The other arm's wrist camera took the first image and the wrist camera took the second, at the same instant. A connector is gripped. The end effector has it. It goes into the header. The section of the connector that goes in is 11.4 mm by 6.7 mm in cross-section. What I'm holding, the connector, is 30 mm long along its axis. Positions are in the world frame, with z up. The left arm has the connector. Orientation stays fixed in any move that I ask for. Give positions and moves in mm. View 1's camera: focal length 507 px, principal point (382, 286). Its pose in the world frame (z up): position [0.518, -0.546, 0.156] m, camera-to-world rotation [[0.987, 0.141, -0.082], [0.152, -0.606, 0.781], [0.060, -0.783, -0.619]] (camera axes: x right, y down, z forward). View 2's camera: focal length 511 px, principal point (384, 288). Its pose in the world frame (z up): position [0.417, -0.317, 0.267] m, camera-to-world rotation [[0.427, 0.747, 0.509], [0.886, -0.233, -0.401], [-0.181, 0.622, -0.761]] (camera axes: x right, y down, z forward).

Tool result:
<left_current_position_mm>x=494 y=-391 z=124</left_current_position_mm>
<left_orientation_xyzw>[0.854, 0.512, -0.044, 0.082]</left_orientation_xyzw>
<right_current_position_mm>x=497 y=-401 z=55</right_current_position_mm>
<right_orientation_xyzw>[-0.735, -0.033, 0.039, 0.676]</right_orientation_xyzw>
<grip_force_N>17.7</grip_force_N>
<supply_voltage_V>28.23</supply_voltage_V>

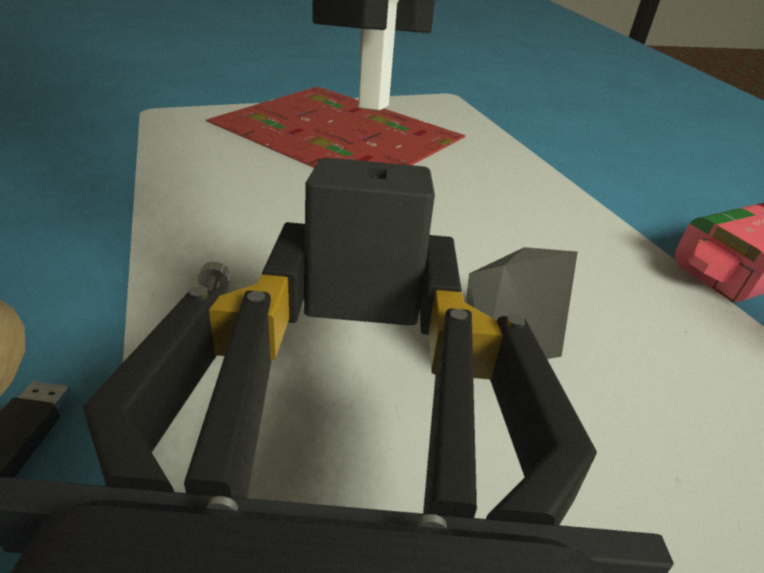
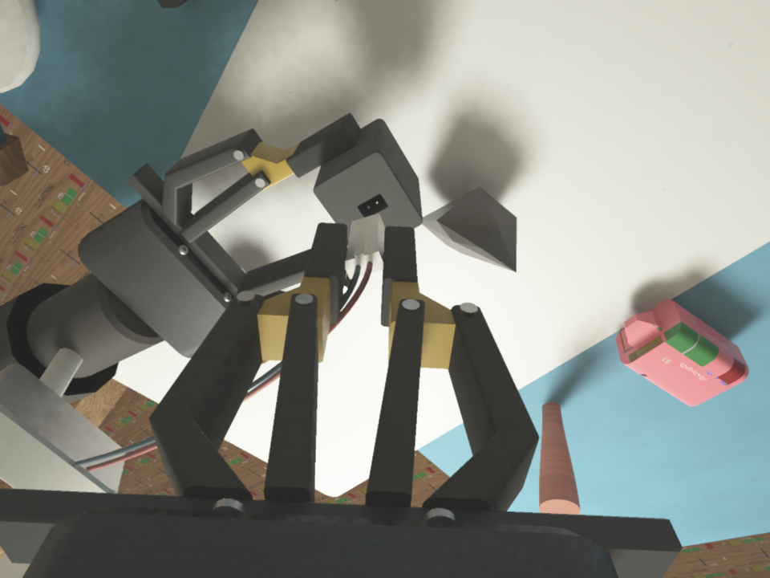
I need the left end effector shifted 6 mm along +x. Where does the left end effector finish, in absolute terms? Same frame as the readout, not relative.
x=500 y=-391 z=124
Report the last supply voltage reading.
28.23 V
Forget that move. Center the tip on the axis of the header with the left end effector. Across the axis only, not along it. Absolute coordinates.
x=496 y=-391 z=124
